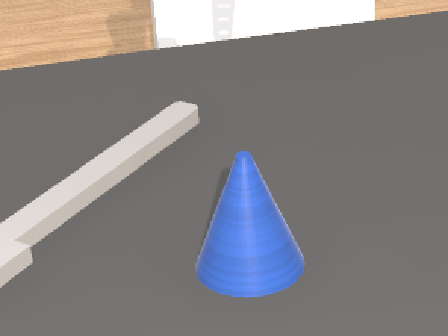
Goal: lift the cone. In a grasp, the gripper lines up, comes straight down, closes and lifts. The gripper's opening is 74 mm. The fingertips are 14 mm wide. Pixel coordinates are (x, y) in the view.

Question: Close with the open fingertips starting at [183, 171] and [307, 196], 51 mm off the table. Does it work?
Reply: Yes
